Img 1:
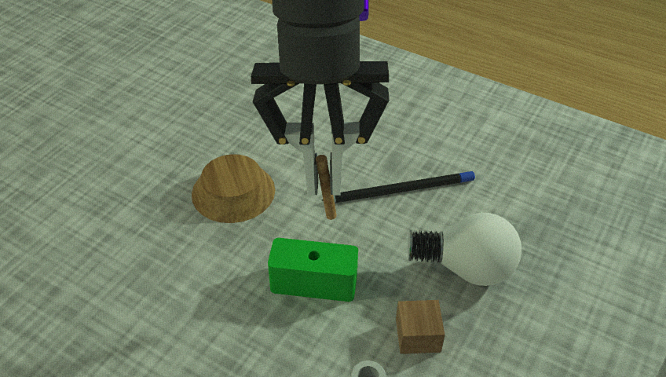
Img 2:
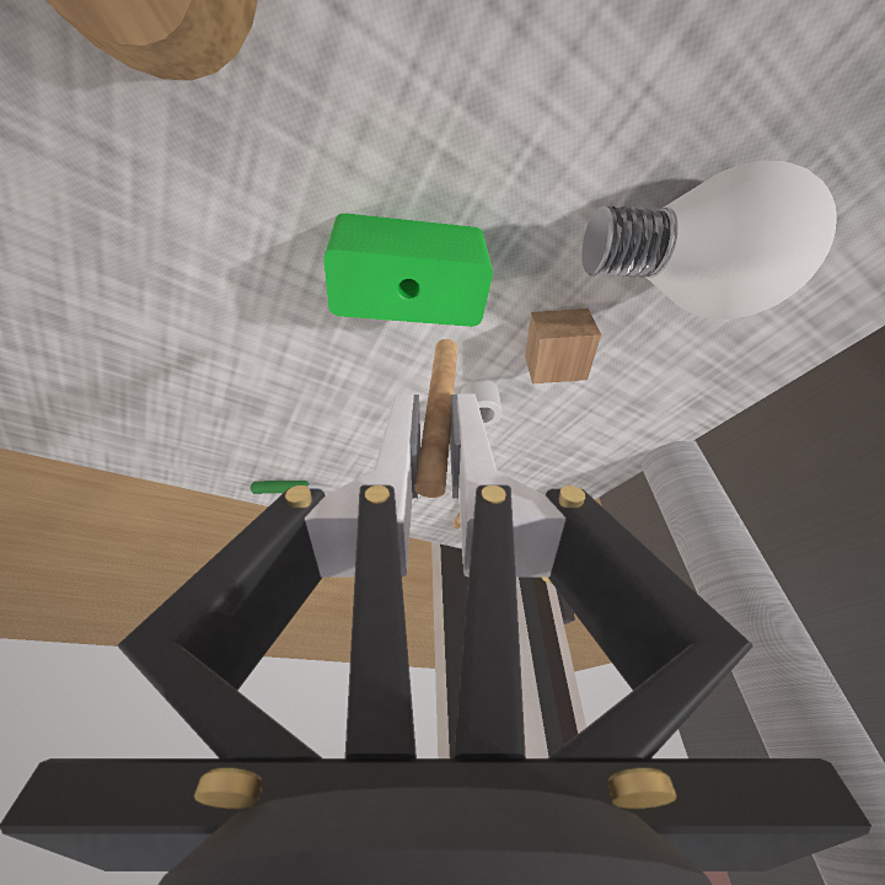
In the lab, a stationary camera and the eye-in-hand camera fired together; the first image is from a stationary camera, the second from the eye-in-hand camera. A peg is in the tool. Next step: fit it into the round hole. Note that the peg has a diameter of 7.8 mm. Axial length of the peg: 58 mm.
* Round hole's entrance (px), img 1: (313, 255)
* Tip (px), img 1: (331, 215)
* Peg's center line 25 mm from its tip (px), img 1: (327, 192)
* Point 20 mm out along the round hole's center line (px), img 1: (313, 238)
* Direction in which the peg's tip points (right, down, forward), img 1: [0.12, 0.70, 0.70]
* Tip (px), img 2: (446, 348)
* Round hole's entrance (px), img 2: (408, 289)
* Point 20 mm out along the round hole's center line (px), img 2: (408, 317)
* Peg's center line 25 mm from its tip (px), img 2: (440, 398)
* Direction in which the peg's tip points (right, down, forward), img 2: [0.09, -0.75, 0.65]
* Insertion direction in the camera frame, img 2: [-0.03, -0.77, 0.64]
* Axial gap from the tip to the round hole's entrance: 43.2 mm
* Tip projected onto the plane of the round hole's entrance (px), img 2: (441, 282)
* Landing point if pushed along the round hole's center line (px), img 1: (331, 252)

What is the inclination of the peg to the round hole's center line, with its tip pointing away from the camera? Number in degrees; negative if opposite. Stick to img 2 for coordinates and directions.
1.1

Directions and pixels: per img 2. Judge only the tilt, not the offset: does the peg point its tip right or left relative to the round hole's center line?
Right

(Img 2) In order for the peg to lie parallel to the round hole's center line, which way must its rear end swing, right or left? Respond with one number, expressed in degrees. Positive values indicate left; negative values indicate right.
-7.1

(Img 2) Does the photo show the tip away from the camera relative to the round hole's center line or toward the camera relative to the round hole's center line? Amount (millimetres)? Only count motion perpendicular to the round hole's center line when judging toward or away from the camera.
2.7 mm toward

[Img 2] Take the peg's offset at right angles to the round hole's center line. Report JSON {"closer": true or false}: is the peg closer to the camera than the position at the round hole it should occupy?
{"closer": true}
